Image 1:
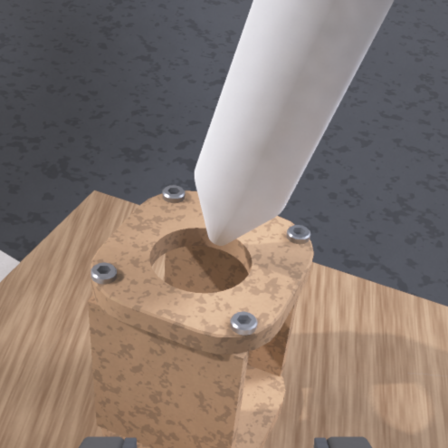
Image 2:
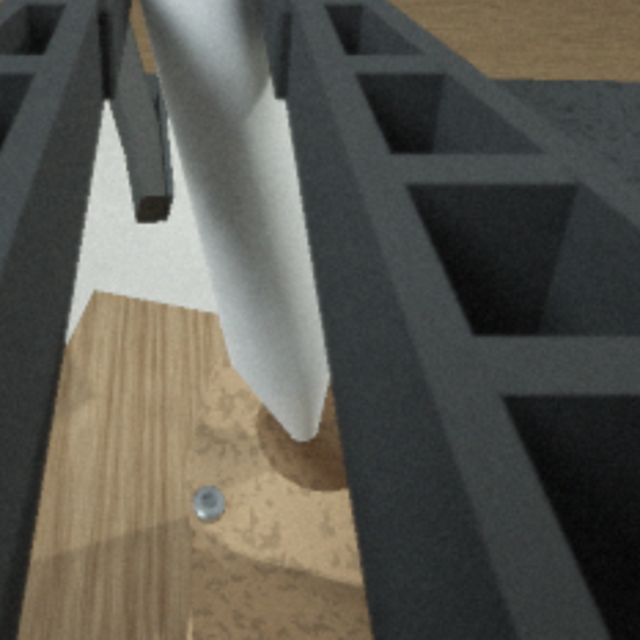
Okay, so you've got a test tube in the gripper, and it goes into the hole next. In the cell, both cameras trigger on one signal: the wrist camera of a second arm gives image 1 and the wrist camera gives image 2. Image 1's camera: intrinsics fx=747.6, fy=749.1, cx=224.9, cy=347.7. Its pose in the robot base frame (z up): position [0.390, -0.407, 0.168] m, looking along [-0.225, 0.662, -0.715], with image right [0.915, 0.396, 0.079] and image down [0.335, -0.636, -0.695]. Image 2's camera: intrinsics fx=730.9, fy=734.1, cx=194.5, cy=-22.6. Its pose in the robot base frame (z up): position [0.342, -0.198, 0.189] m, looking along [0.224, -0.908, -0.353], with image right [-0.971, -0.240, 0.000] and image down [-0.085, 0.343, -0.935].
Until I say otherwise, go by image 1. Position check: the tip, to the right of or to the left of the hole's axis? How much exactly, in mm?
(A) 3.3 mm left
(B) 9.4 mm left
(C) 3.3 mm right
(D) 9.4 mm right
C
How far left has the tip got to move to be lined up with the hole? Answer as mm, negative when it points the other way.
+3.3
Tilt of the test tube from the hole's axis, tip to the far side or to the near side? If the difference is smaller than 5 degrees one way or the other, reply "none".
Far side
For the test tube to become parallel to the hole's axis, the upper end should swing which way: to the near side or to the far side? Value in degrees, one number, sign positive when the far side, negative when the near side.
+14
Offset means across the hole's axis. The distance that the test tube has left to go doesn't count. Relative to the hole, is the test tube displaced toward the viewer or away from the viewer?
Away from the viewer
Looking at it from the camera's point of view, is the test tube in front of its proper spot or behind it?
behind
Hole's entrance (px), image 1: [201, 258]
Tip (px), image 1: [219, 236]
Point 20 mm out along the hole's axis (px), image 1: [206, 176]
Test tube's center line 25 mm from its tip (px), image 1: [255, 153]
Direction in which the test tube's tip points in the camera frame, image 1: [-0.27, 0.47, 0.84]
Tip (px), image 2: [303, 430]
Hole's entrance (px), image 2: [316, 430]
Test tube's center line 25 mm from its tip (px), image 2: [272, 298]
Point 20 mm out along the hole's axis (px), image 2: [323, 344]
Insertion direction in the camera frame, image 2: [0.00, 0.94, 0.35]
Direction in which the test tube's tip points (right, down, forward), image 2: [0.23, 0.96, 0.14]
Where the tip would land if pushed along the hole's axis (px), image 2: [302, 447]
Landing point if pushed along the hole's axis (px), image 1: [217, 252]
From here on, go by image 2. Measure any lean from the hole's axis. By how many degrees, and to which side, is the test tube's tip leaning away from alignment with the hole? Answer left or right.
16 degrees, right
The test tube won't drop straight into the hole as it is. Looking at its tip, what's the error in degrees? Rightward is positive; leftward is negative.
+16°
